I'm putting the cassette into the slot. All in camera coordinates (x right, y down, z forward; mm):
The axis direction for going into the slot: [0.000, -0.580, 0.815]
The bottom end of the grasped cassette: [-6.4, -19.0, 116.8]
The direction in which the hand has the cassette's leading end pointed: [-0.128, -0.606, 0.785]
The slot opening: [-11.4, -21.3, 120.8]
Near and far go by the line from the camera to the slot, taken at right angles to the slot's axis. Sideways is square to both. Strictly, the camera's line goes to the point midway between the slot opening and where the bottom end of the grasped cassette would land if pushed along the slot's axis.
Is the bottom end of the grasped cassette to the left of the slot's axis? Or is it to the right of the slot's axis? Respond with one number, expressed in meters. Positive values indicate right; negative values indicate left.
0.005

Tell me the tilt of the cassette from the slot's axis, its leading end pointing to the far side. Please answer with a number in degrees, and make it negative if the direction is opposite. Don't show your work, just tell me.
-1

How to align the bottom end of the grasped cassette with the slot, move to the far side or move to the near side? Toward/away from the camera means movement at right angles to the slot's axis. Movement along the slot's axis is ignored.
Far side

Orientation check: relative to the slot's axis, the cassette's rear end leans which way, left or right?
Right
